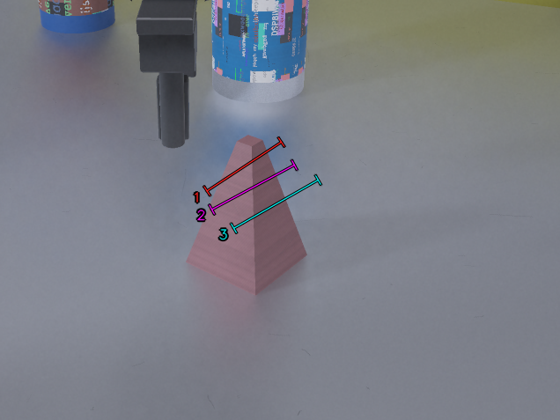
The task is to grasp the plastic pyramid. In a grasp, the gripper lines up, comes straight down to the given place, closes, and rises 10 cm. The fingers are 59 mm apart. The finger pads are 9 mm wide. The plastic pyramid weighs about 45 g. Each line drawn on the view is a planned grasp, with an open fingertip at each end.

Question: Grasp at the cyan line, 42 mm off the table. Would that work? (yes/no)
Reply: no
